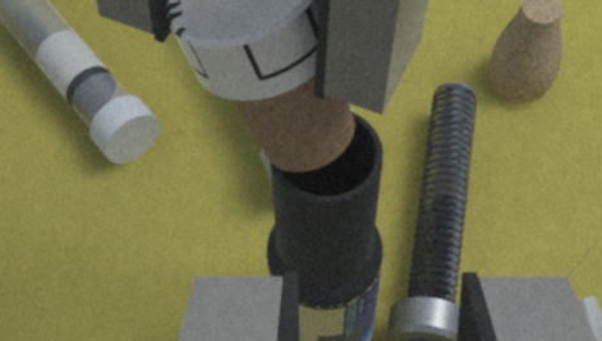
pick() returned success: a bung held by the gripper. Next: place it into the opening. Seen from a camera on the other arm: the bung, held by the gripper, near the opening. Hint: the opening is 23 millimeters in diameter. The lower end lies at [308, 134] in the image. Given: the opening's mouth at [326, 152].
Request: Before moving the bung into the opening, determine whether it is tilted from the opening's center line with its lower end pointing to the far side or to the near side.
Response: Near side
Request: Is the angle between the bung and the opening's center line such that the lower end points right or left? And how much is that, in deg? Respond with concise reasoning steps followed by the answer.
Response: Lower end at [308, 134]
30 mm back along its center line: [264, 34]
If it were straight, that would be at [307, 46]
The difference has a component of 43.2 px left
At about 5.09 px/mm, that's 43.2 / 5.09 = 8.5 mm
Its tail end leans asin(8.5 / 30) = 16° that way, so its lower end points right
So: 16° right
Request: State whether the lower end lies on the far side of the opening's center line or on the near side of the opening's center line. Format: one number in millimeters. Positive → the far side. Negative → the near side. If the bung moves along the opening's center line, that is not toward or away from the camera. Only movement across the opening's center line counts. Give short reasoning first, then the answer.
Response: Lower end at [308, 134], opening at [326, 152]
Gap along the axis ≈ 4.7 mm
Pushed straight in, it lands at [308, 146]
Its miss has a component of 5.8 px to the far side
Scale that way ≈ 3.71 px/mm
Offset = 5.8 / 3.71 = 1.6 mm
So: 1.6
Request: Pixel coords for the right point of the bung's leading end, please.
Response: [354, 125]
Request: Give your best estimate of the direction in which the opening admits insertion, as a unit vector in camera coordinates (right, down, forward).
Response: [0.00, 0.41, 0.91]
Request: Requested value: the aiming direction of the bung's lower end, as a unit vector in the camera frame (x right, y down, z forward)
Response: [0.28, 0.52, 0.81]
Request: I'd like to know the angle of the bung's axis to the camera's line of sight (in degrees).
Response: 46
